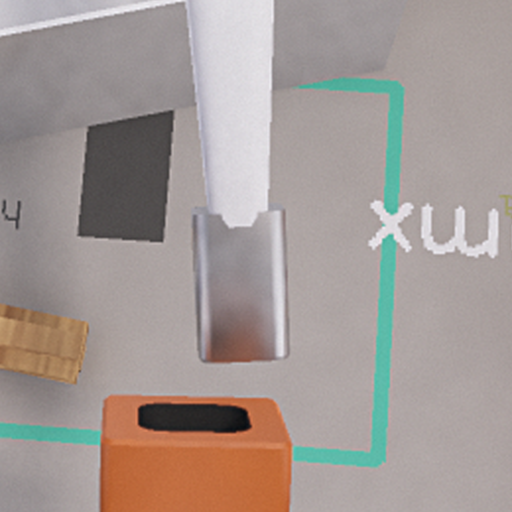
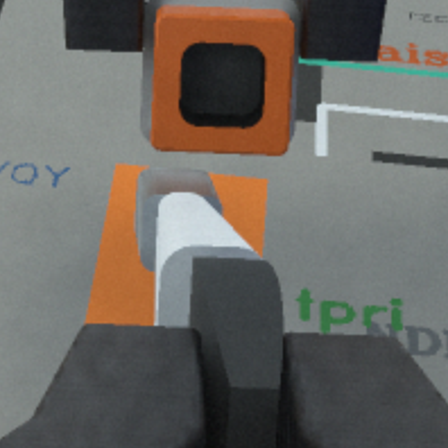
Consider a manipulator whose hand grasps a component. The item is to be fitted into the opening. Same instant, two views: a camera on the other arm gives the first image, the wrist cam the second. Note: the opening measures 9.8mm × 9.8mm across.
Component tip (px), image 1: (242, 354)
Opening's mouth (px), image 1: (193, 417)
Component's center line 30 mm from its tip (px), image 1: (230, 34)
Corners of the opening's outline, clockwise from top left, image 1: (137, 402), (245, 404), (253, 433), (137, 431)
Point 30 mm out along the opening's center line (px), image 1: (204, 69)
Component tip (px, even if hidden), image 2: (172, 204)
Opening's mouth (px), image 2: (222, 85)
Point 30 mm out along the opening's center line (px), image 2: (229, 124)
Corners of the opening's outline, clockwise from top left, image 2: (181, 41), (267, 44), (262, 129), (178, 125)
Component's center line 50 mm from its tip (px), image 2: (211, 336)
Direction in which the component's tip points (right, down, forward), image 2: [-0.05, -0.16, 0.99]
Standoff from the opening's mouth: 2.8 mm
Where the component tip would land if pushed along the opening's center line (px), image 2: (172, 199)
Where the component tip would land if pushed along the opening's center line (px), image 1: (241, 382)

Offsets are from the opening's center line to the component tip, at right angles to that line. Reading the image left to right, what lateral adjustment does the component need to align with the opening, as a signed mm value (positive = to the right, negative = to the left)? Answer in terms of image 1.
-4.3 mm

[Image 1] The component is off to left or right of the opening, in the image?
Right

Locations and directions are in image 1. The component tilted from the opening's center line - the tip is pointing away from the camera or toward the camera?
Toward

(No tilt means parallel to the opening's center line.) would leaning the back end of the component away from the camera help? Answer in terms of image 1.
no

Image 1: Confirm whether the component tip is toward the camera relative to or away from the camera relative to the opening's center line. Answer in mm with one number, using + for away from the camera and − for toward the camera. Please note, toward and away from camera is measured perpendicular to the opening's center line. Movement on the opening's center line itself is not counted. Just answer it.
13.9

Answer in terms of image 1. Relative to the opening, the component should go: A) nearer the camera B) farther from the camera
A

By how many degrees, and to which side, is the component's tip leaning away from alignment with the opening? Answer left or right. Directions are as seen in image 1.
4 degrees, right
